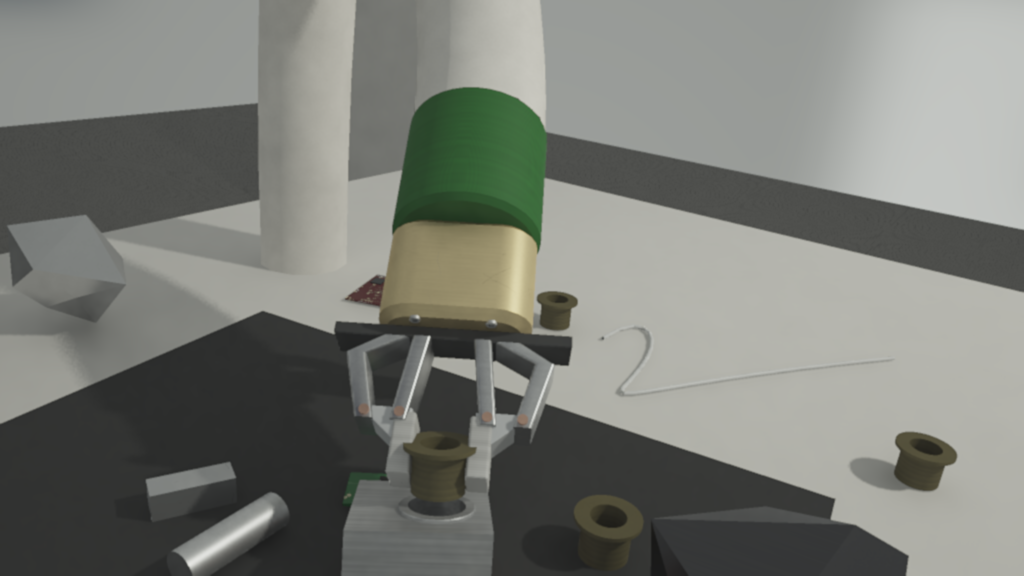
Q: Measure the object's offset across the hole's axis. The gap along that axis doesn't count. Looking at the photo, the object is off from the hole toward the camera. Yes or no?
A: No

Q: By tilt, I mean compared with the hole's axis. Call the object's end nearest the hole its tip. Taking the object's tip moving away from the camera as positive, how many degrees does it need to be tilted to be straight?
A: -2°
